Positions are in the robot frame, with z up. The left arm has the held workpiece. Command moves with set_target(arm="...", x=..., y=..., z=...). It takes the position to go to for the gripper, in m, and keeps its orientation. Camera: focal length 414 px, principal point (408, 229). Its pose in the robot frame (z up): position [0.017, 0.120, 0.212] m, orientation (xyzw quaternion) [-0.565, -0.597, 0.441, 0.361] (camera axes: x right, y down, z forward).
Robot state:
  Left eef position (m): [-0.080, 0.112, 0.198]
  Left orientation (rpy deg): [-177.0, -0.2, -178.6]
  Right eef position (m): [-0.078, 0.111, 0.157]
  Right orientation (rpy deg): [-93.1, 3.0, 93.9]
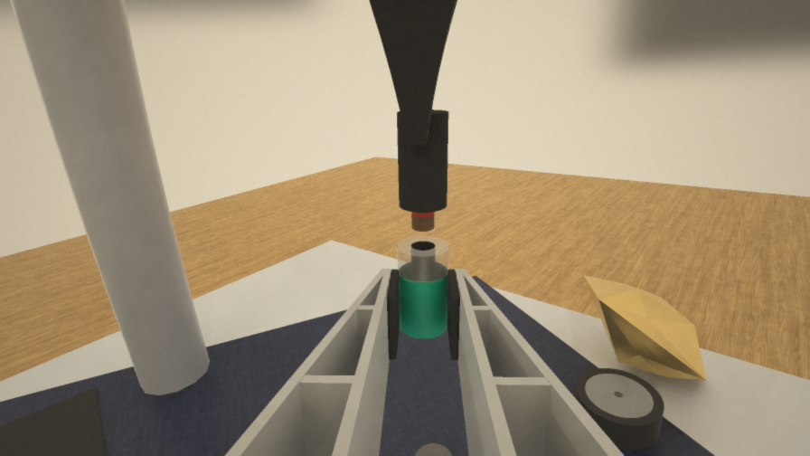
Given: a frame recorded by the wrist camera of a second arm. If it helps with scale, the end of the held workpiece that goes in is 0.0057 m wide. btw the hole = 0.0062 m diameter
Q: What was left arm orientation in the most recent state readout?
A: [-177.0, -0.2, -178.6]
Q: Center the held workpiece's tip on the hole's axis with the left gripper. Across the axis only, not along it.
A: set_target(arm="left", x=-0.080, y=0.112, z=0.198)
